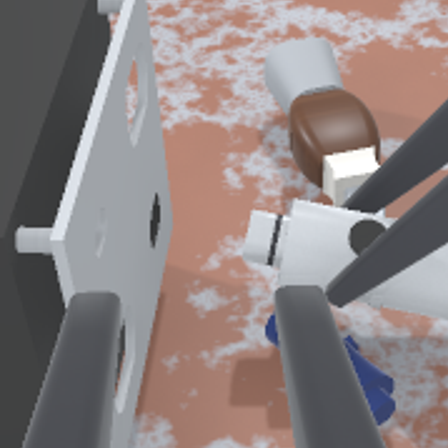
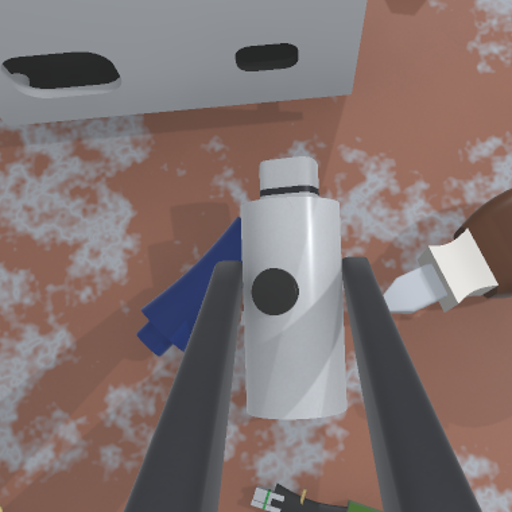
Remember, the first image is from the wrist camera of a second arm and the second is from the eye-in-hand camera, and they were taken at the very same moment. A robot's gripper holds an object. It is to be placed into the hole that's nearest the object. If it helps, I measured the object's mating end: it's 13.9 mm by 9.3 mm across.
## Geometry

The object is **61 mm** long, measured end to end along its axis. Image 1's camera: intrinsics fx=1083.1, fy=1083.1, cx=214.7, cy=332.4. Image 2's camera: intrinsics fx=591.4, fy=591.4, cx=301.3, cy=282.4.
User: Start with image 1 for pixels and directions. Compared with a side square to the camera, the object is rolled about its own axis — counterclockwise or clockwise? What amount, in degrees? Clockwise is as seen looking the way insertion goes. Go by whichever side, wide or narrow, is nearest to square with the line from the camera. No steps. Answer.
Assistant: Clockwise, 26 deg

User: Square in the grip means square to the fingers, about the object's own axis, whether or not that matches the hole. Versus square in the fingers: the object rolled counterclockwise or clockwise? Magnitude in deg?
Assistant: Counterclockwise, 20 deg

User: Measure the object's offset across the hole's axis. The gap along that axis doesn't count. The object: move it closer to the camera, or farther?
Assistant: Closer

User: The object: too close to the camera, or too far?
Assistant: Too far

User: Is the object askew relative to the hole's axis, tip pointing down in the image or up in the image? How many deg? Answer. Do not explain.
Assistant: Up, 10 deg

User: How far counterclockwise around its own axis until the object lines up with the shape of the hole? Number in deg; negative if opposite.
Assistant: -20

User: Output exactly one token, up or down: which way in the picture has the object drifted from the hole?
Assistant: down

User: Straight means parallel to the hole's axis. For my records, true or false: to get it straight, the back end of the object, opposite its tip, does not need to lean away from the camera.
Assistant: True

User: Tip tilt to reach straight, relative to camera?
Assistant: 4° away from the camera.
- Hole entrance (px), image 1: (155, 221)
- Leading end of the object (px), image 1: (247, 234)
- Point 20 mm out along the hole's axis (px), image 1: (227, 223)
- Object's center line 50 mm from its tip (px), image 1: (424, 270)
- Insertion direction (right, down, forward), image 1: [-0.99, -0.04, 0.12]
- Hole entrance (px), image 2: (267, 57)
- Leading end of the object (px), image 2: (288, 162)
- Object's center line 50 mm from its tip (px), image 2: (295, 364)
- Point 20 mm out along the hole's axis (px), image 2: (274, 133)
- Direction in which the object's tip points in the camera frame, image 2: [-0.03, -1.00, 0.03]
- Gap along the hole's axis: 25 mm
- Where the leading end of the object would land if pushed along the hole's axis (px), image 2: (279, 71)
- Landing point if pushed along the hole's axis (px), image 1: (158, 231)

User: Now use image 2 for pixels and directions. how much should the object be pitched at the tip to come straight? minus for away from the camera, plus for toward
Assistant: -10°

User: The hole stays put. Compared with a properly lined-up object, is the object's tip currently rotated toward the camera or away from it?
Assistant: The tip is rotated 10° toward the camera.
